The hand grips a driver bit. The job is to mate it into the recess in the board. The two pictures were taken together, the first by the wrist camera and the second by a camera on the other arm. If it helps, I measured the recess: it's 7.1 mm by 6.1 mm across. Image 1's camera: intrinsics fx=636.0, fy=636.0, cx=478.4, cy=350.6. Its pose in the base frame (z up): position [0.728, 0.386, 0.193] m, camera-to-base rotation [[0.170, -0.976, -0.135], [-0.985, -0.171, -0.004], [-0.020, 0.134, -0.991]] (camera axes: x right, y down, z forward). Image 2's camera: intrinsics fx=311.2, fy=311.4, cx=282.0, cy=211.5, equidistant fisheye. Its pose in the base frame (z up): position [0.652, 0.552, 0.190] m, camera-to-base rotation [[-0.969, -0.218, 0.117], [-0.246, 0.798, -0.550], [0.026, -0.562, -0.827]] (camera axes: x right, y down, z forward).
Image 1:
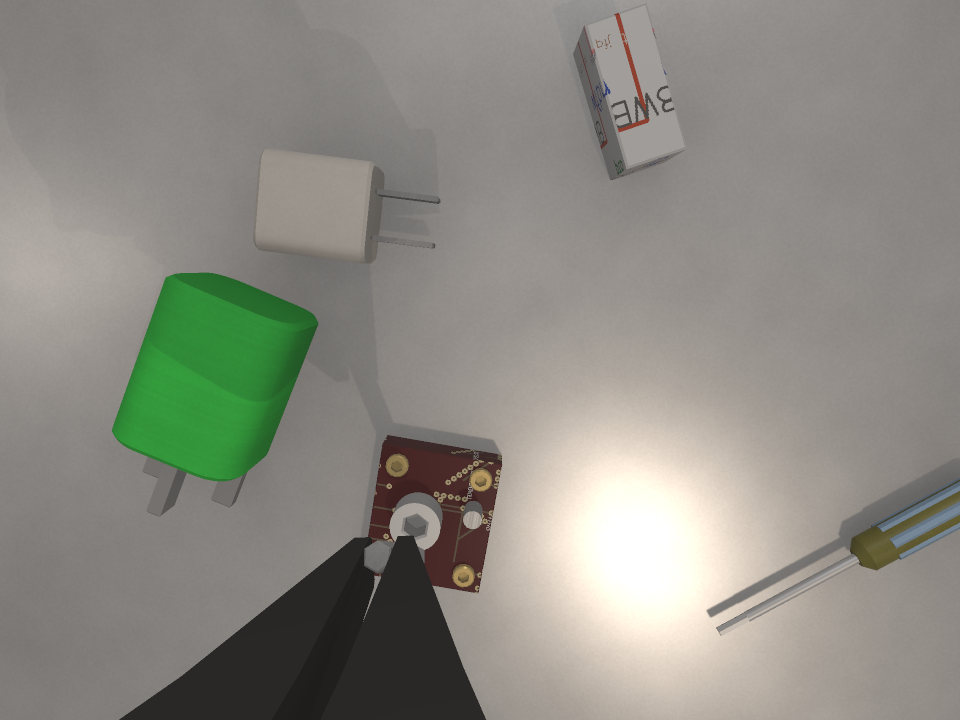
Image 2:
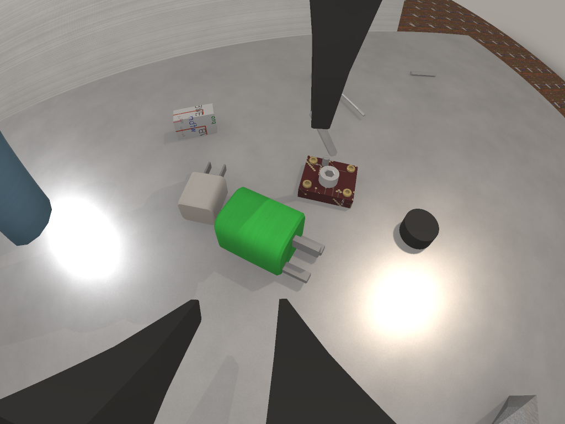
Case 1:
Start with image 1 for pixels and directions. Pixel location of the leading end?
[414, 556]

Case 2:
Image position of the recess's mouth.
[414, 527]

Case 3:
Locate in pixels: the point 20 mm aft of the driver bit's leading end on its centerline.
[398, 556]

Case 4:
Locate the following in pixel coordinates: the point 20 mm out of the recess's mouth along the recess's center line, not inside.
[405, 559]

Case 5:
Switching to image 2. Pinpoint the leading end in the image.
[333, 153]

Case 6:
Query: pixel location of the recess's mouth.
[329, 172]

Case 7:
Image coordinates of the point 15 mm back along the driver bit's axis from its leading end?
[326, 139]

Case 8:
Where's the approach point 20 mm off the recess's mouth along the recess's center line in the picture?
[333, 154]

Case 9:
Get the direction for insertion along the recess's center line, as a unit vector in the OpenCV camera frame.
[-0.03, 0.56, 0.83]

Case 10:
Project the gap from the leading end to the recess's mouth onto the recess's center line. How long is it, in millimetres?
18.5 mm

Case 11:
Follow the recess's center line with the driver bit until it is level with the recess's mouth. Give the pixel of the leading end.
[329, 170]

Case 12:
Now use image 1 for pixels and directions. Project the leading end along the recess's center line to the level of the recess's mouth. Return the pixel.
[421, 527]

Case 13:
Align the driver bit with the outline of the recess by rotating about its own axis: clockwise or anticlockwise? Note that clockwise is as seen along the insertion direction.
clockwise

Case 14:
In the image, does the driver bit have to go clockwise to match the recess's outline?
Yes.

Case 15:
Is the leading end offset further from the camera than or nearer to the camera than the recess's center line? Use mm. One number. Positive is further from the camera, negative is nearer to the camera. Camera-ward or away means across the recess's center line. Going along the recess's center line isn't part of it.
-0.6

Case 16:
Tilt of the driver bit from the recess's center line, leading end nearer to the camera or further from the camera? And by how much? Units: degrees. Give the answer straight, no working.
24 degrees further

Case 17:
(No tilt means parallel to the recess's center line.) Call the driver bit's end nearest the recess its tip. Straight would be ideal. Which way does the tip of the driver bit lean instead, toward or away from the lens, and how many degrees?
Away from the lens, 24°

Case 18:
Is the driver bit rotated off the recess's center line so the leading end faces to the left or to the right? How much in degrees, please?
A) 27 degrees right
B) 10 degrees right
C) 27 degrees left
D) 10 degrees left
B

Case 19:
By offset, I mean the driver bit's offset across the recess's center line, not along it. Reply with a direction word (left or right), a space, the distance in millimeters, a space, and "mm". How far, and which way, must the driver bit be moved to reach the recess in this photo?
left 1.9 mm

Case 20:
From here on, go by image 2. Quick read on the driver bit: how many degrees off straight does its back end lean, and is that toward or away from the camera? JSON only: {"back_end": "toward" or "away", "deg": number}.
{"back_end": "toward", "deg": 9}

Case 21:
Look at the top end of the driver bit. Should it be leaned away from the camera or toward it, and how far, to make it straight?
Away from the camera, 9 degrees
